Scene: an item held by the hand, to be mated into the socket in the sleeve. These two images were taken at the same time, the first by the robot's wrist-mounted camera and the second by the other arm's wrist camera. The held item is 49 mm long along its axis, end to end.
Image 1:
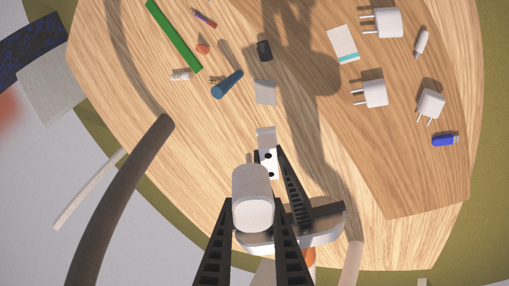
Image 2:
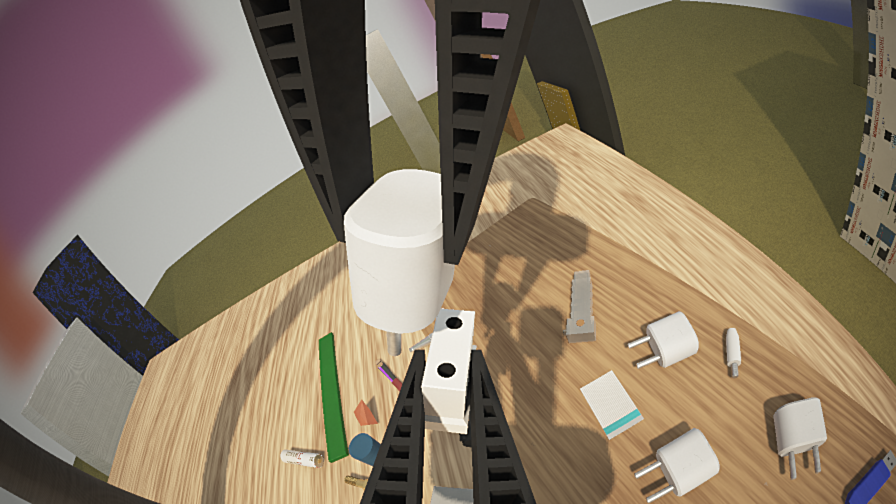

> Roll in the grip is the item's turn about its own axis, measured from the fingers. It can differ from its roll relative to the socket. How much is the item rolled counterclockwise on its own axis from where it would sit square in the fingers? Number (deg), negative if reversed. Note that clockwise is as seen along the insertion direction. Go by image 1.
1
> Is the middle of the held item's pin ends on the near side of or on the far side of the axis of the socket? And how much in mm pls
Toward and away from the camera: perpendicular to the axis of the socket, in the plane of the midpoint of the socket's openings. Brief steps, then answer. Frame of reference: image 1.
Image 1: tip at (248, 164), socket at (269, 165)
Image 2: tip at (405, 330), socket at (450, 345)
Let g be the gap along the axis, d the offset away from image 1's camera, and s the offset to the right in image 1
s ≈ -15.7 mm
In image 1 it looks -1.6 mm out along the axis: 0.66 g + 0.75 d + 0.06 s = -1.6
In image 2 it looks 4.9 mm out along the axis: 0.61 g - 0.77 d - 0.2 s = 4.9
Solving: g = 0.8 mm, d = -1.6 mm
Final answer: 1.6 mm to the near side
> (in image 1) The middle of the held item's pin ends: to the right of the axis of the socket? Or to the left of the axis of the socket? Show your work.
Tip at (248, 164), socket at (269, 165)
Gap along the axis ≈ 0.8 mm
Pushed straight in, it lands at (248, 164)
Its miss has a component of 20.8 px left
Scale that way ≈ 1.32 px/mm
Offset = 20.8 / 1.32 = 15.8 mm
Final answer: left
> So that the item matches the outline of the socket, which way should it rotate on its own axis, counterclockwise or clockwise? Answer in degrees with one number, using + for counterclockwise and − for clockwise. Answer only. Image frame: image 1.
8
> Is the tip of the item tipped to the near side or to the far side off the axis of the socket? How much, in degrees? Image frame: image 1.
2° to the far side
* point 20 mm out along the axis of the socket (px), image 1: (271, 184)
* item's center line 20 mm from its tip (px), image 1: (250, 183)
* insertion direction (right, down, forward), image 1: [0.01, -0.57, 0.82]
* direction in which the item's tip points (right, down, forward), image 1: [-0.08, -0.55, 0.83]
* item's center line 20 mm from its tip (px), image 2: (405, 285)
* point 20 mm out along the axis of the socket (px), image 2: (450, 301)
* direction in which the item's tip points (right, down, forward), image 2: [-0.09, 0.79, 0.61]
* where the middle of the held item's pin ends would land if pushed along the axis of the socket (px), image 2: (405, 331)
